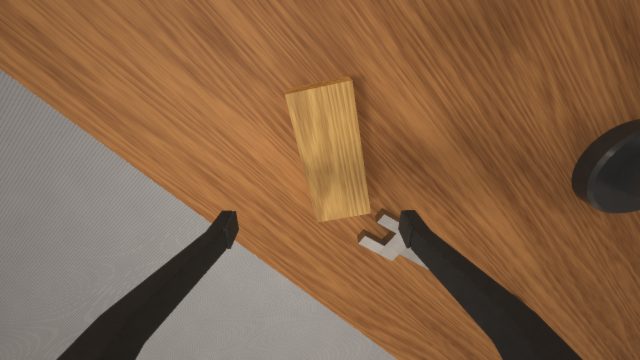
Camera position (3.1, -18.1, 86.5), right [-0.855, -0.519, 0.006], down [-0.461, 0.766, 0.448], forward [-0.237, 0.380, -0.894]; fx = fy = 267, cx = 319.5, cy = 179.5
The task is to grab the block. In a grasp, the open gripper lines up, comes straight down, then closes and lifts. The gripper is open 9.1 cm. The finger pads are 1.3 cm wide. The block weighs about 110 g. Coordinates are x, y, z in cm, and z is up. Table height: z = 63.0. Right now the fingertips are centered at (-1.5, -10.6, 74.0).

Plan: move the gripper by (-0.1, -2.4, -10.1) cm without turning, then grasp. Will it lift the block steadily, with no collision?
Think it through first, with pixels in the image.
Open fingertips: (280, 133) and (385, 133)
Their height above the table: 0.9 cm
Way in: clear.
The fingers overlap it by 2.3 cm from their tips.
Width at the pads: 5.1 cm
Once gripped, the pads press on it about 10° from head-on.
Weight: about 110 g
Center of mass: (331, 153), 1.6 cm horizontally from the middle of where it's gripped
The pads can hold that.
Answer: Yes.
